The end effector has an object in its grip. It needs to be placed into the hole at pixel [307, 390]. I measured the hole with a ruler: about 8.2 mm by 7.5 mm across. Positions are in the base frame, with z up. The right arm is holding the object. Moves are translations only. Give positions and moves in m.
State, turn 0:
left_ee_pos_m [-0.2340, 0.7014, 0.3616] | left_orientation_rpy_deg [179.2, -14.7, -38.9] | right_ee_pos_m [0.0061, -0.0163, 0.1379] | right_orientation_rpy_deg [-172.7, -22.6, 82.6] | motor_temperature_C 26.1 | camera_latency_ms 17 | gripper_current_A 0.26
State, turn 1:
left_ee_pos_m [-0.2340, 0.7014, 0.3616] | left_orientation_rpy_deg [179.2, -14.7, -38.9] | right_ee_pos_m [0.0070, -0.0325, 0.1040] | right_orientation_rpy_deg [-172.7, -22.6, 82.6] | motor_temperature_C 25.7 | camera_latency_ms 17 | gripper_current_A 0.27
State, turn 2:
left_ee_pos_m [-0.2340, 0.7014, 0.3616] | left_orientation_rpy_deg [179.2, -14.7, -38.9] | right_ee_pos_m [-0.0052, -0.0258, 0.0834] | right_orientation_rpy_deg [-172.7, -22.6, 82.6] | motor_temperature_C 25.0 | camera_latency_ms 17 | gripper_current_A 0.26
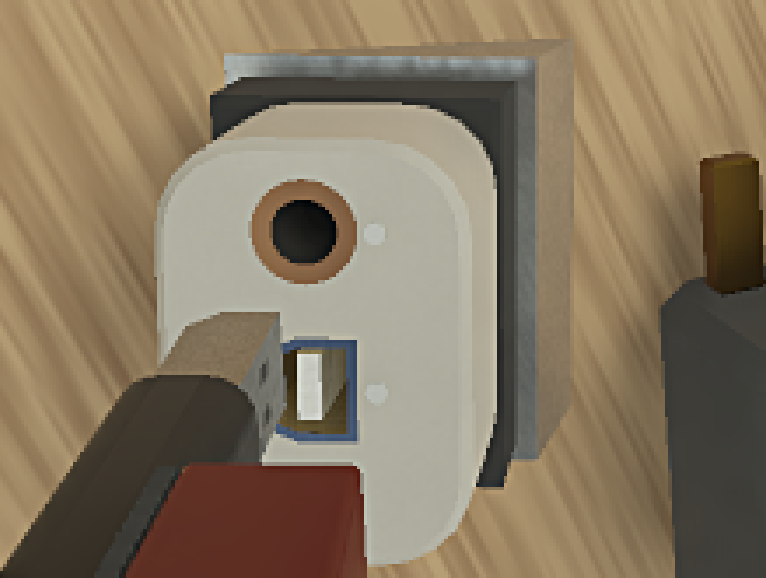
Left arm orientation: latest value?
[179.2, -14.7, -38.9]
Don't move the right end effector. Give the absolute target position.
[-0.0052, -0.0258, 0.0834]
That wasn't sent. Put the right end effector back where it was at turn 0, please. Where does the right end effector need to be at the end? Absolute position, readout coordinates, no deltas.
[0.0061, -0.0163, 0.1379]
